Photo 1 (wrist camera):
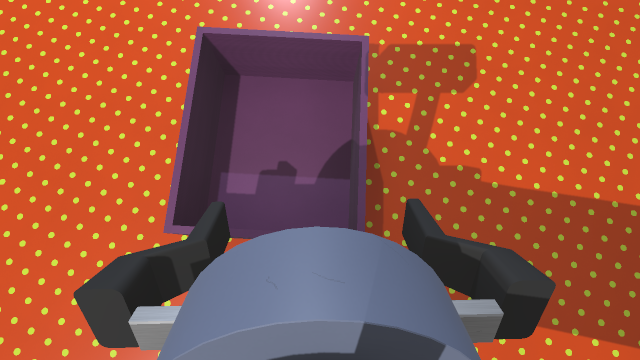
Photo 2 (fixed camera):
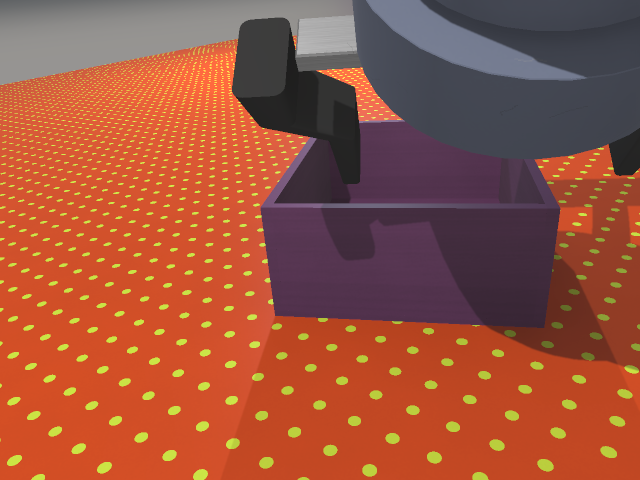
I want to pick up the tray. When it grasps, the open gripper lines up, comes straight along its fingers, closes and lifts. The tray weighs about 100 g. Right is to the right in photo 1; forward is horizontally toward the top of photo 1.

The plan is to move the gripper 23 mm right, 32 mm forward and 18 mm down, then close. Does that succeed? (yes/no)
yes

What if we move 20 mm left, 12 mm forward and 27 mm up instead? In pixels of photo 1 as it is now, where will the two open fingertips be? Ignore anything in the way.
(157, 182) and (370, 179)

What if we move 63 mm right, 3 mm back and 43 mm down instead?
(354, 231) and (489, 229)
